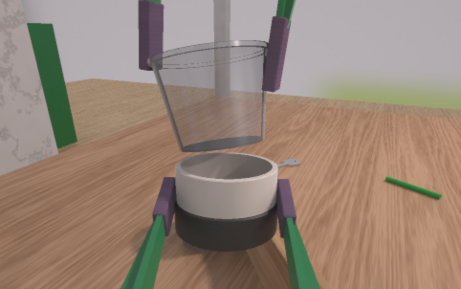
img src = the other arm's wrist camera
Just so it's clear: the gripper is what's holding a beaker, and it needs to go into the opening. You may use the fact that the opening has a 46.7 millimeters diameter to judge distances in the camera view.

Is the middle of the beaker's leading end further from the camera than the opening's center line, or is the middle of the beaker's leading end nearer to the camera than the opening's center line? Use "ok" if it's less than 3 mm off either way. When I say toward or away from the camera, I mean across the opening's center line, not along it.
further
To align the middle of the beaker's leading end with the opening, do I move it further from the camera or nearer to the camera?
nearer
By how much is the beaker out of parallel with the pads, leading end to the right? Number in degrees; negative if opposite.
17
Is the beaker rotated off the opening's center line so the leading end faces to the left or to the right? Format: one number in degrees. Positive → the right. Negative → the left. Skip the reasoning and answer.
8
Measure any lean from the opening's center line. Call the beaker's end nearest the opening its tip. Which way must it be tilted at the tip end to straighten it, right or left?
left
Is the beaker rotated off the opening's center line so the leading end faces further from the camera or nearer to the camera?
nearer
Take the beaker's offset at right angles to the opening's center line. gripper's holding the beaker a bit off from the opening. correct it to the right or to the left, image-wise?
to the right
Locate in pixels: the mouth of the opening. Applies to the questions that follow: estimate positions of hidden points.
[226, 164]
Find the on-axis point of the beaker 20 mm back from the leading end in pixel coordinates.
[216, 104]
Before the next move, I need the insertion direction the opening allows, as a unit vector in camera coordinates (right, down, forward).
[-0.02, 0.93, 0.38]
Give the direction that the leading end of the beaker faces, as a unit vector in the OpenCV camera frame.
[0.13, 0.95, 0.28]
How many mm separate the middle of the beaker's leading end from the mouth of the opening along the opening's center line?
9.3 mm
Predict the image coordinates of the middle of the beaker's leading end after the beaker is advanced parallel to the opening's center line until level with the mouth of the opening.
[222, 161]
